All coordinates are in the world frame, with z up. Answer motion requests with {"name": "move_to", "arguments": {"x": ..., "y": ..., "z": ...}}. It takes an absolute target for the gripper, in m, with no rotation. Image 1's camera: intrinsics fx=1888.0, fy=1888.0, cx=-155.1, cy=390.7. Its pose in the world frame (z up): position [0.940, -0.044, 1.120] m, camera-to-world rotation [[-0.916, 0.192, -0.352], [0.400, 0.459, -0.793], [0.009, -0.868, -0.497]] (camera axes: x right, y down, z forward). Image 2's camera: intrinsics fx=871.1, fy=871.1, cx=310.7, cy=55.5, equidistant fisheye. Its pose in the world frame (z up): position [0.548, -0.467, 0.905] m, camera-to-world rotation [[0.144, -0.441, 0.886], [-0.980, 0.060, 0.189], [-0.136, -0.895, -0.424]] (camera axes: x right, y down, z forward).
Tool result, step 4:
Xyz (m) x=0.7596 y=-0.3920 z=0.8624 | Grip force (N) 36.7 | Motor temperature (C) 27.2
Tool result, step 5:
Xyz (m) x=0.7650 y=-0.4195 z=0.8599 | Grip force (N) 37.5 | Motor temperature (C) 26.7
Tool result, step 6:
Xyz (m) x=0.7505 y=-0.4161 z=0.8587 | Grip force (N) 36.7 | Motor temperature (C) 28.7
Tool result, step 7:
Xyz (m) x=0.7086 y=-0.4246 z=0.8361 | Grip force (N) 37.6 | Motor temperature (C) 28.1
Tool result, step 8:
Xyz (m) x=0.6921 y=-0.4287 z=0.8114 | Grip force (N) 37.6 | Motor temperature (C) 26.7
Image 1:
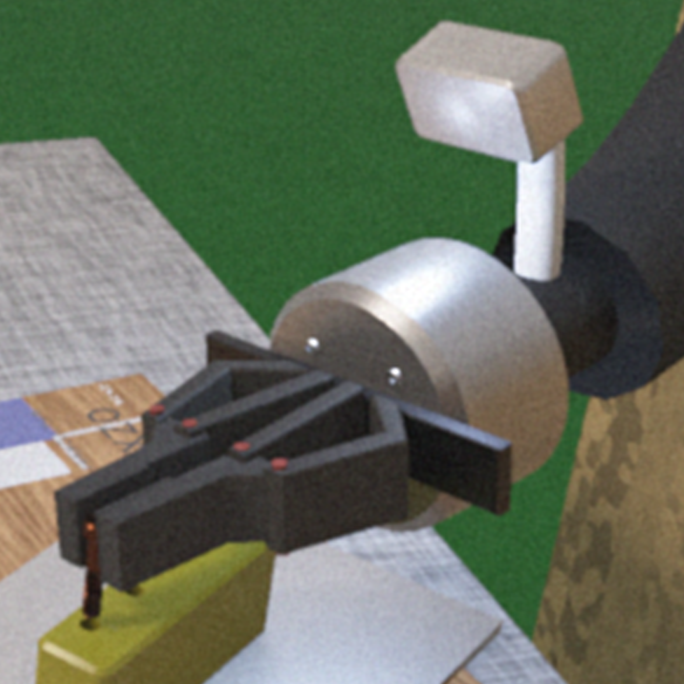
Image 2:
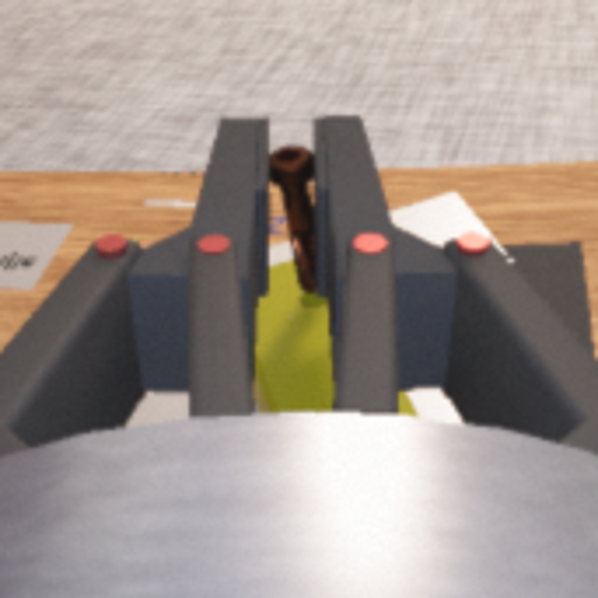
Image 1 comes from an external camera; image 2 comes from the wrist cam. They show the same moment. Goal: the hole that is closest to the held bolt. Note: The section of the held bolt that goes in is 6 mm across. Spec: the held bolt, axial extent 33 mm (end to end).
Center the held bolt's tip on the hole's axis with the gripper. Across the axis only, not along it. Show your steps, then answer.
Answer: Now at x=0.6921 y=-0.4287 z=0.8114
Move by x=0.0001 y=0.0001 z=0.0000
x: 0.6921 + 0.0001 = 0.6922
y: -0.4287 + 0.0001 = -0.4286
z: 0.8114 + 0.0000 = 0.8114
Answer: {"name": "move_to", "arguments": {"x": 0.6922, "y": -0.4286, "z": 0.8114}}

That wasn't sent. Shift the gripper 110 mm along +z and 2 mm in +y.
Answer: {"name": "move_to", "arguments": {"x": 0.6921, "y": -0.4267, "z": 0.9214}}
